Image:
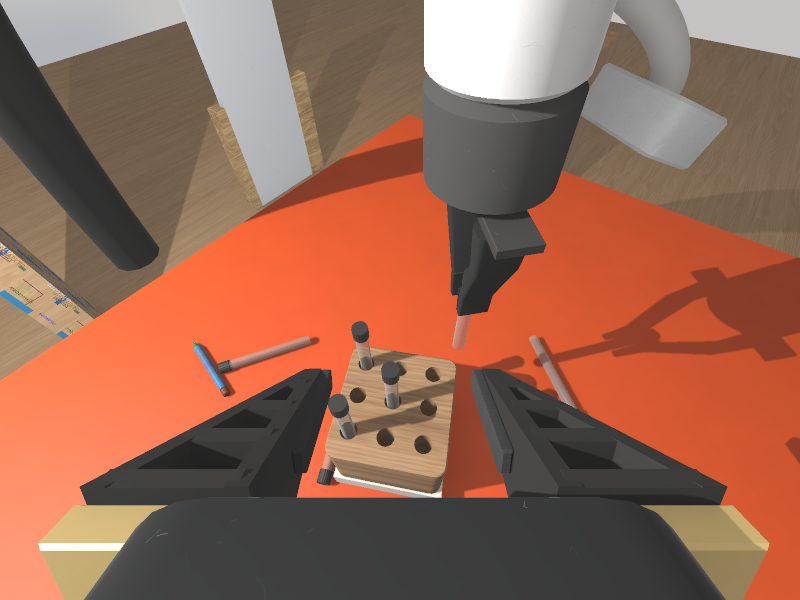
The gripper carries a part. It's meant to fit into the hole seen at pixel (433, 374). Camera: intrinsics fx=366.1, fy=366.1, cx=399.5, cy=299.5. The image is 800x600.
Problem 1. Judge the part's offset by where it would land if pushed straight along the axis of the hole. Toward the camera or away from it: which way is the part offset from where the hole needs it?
Away
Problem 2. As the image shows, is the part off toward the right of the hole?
Yes
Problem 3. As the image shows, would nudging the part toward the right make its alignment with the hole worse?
Yes
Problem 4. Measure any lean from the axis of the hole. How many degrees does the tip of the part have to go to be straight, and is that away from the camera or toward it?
3°, toward the camera
